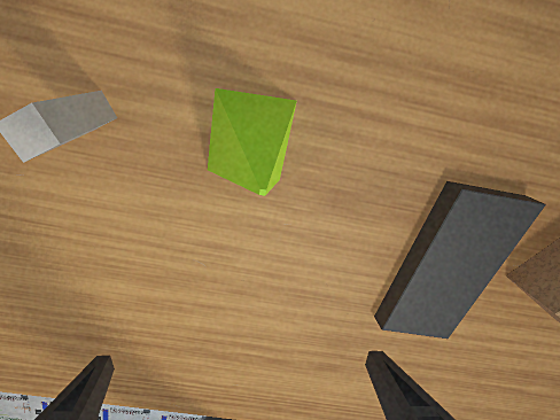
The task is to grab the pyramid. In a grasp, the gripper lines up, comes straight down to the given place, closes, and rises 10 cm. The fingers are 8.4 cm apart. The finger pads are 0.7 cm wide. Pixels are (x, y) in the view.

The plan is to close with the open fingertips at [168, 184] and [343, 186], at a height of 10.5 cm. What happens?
It's held firmly, and lifts cleanly.
